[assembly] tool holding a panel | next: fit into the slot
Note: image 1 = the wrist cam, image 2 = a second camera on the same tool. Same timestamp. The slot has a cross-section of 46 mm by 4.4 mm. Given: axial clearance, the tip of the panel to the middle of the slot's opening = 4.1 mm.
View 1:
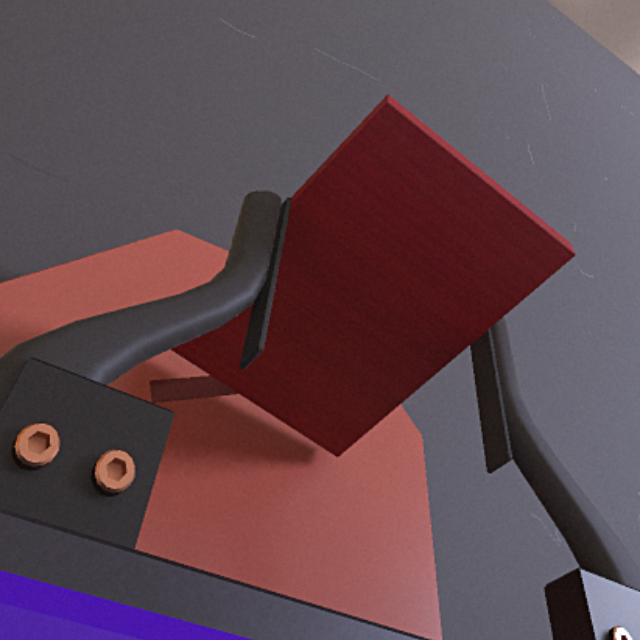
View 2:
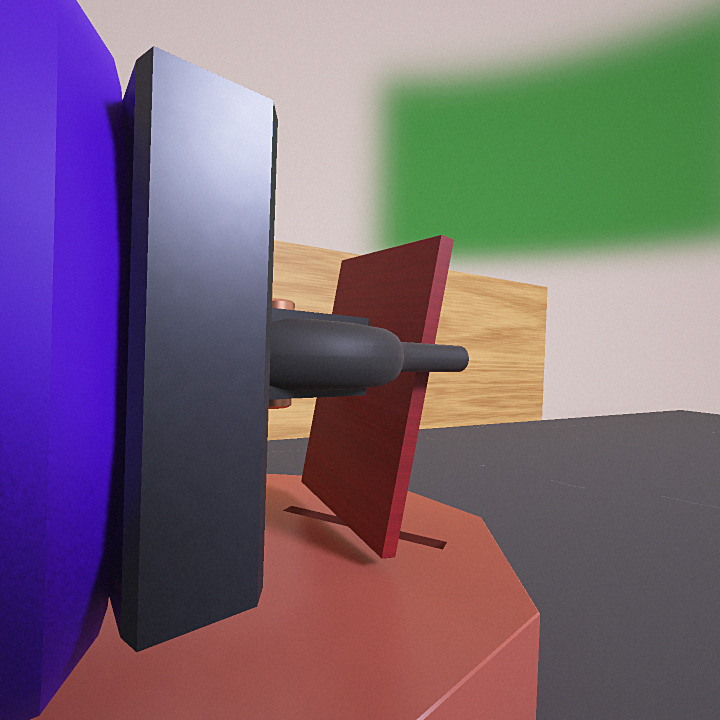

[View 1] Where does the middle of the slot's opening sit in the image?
(252, 382)

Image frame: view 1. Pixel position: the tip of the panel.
(253, 395)

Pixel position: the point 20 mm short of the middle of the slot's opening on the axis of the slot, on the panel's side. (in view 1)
(302, 333)

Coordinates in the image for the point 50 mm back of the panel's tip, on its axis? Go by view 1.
(414, 242)

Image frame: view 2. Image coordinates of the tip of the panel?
(339, 513)

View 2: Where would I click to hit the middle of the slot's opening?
(358, 525)

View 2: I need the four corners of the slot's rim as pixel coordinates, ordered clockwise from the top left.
(282, 510), (291, 505), (447, 542), (442, 549)

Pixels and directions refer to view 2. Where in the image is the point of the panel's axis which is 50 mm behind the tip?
(374, 322)

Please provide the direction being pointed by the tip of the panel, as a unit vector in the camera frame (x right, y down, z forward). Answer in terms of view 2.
[-0.18, 0.98, 0.00]

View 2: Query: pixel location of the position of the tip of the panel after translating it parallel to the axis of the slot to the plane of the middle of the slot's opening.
(339, 528)

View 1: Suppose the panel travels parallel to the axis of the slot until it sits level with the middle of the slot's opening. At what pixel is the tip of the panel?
(243, 405)

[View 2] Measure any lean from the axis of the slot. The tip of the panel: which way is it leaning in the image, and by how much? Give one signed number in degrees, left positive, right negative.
8°

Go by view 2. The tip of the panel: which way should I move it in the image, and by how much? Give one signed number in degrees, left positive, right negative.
-8°

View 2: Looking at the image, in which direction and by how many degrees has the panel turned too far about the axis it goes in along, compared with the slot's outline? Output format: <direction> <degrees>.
clockwise 34

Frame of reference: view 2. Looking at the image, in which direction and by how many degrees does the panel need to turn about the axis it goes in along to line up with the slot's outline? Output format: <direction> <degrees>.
counterclockwise 34

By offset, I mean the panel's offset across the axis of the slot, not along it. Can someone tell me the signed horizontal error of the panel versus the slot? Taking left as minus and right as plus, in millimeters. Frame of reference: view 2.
-5.1 mm

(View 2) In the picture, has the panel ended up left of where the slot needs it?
Yes

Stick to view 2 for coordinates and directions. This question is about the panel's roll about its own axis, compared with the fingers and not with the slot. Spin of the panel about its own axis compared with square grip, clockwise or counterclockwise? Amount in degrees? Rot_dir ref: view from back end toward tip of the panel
clockwise, 8°

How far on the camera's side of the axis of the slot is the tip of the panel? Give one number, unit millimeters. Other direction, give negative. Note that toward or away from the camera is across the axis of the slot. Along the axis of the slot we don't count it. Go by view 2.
2.6

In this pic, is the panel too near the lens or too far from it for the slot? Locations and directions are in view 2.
Too near

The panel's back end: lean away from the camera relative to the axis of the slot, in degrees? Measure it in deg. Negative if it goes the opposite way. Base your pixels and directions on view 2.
1

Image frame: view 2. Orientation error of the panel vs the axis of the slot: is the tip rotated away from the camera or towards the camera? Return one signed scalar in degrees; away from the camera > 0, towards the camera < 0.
-1
